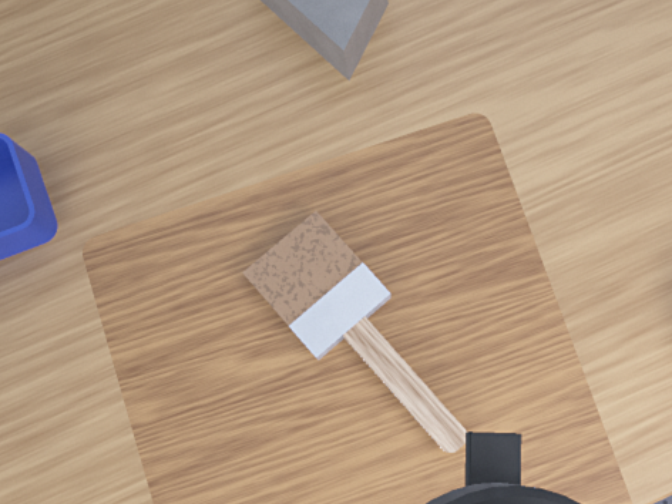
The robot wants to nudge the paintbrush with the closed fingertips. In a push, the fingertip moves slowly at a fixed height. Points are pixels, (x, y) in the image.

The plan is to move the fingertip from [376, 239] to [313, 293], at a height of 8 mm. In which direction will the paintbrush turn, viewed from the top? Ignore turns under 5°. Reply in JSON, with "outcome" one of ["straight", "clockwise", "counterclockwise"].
{"outcome": "counterclockwise"}
